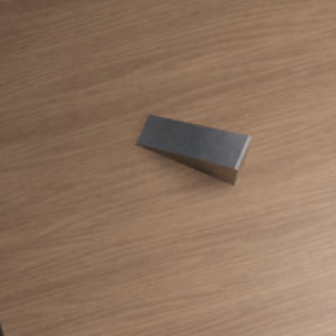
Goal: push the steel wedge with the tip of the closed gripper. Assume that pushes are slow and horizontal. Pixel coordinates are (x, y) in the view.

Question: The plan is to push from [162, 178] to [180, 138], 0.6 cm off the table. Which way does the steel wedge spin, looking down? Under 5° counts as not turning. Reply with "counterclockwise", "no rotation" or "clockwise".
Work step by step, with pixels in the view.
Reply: In the view, it goes mostly up.
The center of mass is at [205, 150].
The push's line passes left of the center of mass.
Pushing up, left of the center of mass, turns it clockwise.
Answer: clockwise
